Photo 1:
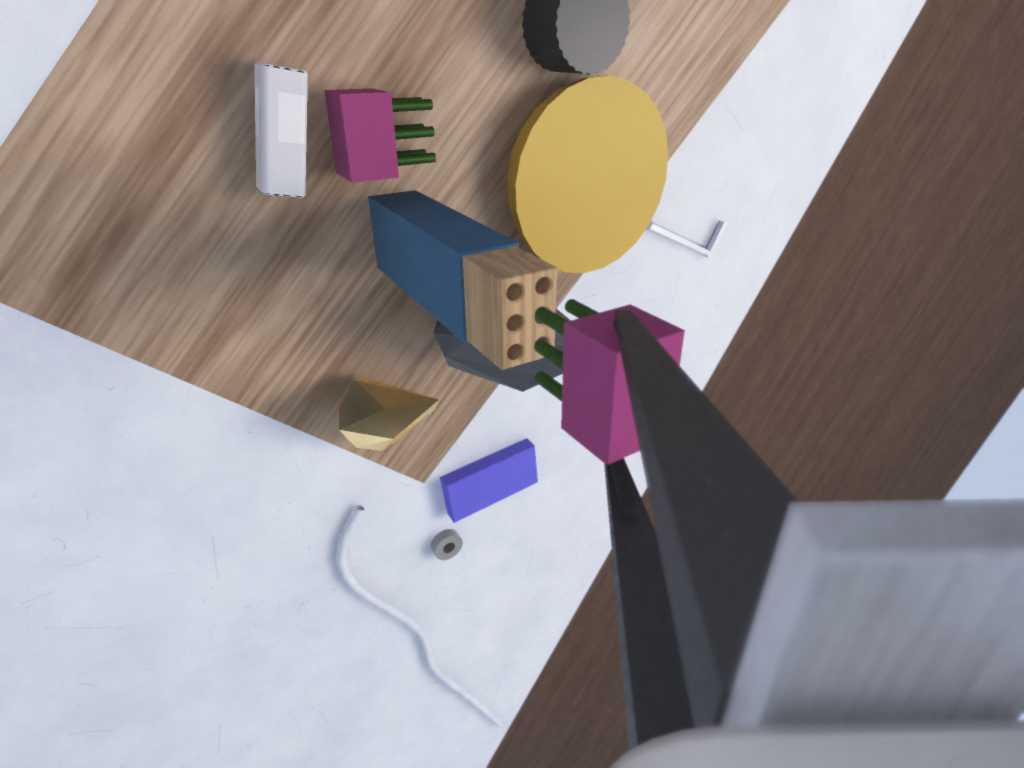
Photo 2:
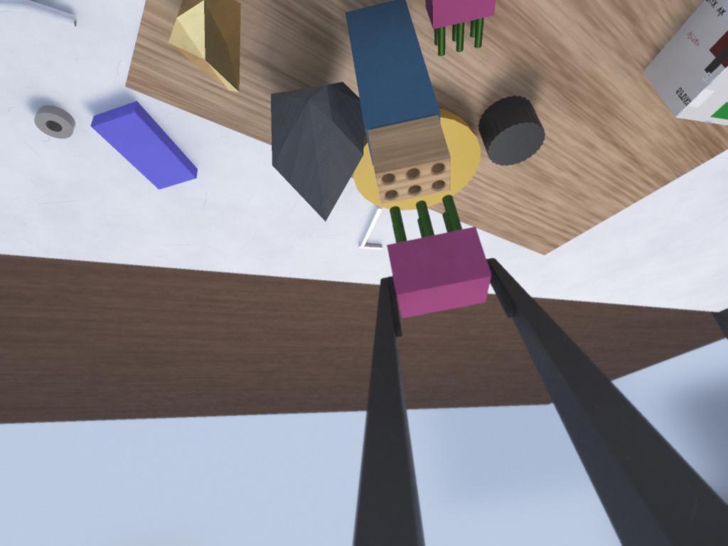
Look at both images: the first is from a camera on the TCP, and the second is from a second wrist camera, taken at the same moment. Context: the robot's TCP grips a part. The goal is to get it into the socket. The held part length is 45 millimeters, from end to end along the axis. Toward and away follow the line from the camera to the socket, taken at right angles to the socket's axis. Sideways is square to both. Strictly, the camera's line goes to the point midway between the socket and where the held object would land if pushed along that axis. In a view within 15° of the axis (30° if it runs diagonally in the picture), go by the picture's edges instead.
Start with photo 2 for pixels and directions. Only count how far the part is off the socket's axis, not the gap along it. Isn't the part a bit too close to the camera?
Yes
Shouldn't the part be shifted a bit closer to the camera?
No
